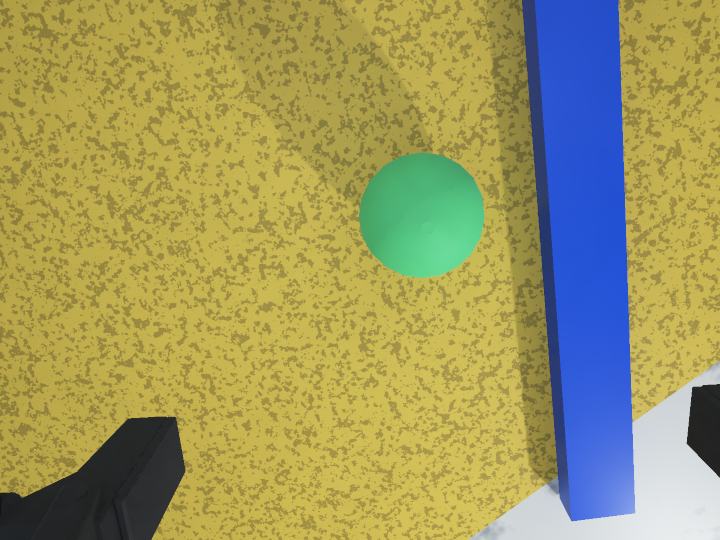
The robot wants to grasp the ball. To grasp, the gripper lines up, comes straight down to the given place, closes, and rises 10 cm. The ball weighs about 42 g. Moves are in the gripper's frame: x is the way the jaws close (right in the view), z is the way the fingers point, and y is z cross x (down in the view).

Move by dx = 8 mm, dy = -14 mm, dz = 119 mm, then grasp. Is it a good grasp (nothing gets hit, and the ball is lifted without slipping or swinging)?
Yes.
